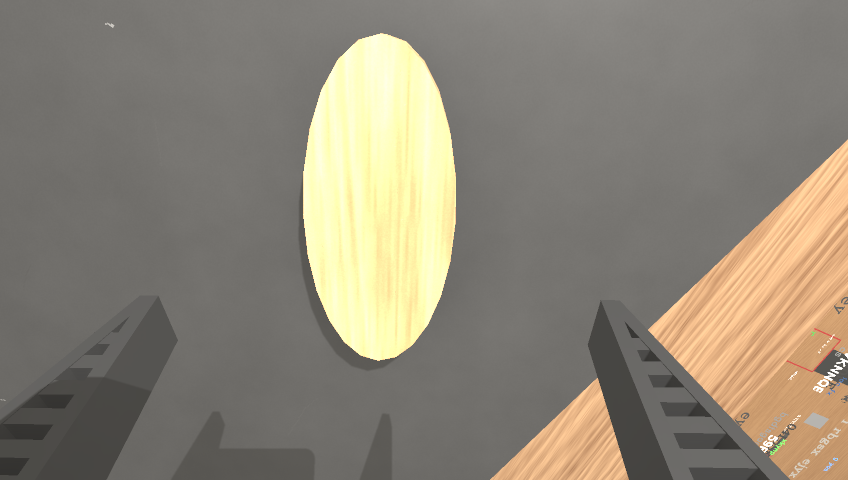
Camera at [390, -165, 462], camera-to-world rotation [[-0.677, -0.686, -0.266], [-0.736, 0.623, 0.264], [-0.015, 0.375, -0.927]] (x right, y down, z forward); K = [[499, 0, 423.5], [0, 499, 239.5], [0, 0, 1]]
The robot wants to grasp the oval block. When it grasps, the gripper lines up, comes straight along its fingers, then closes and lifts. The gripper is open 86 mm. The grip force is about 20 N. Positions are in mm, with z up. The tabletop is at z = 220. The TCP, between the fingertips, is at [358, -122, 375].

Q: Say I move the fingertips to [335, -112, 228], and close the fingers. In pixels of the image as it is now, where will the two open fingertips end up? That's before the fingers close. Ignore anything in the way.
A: [339, 204] and [514, 206]

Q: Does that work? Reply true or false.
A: false

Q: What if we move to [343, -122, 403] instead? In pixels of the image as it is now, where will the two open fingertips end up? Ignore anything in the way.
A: [160, 469] and [702, 477]

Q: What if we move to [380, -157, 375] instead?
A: [185, 116] and [687, 119]

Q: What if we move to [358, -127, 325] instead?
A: [262, 219] and [555, 221]
